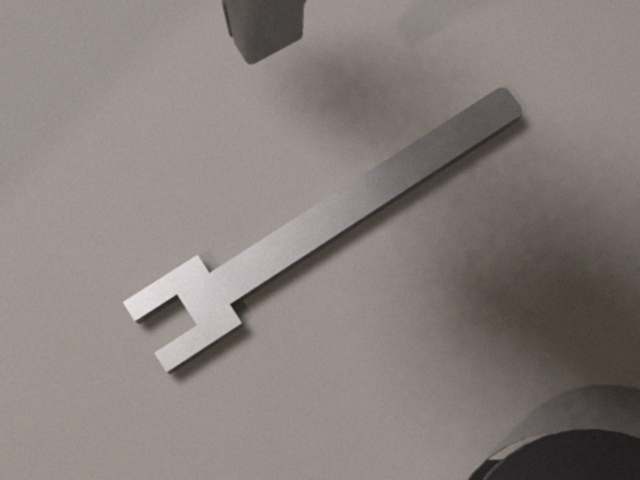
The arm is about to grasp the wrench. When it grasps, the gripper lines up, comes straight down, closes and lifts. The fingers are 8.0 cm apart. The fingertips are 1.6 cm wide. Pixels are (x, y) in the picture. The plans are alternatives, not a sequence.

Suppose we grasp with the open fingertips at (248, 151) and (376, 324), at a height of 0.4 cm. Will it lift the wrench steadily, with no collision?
Yes.

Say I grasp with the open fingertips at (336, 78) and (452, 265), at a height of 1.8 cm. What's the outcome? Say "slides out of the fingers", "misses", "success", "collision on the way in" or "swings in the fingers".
misses

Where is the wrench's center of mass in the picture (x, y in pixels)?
(318, 227)

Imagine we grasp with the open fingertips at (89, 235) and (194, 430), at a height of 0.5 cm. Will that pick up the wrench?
Yes

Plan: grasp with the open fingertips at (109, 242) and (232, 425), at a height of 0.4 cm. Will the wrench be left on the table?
No

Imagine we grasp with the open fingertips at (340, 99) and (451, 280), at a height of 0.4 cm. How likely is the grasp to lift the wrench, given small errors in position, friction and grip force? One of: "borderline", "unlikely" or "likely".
likely

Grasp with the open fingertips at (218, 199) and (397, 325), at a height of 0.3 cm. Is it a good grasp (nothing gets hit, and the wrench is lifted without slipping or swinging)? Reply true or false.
true

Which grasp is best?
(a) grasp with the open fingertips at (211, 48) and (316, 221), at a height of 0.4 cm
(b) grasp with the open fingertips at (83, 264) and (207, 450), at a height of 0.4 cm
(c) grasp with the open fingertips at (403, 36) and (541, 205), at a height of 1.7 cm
(b)
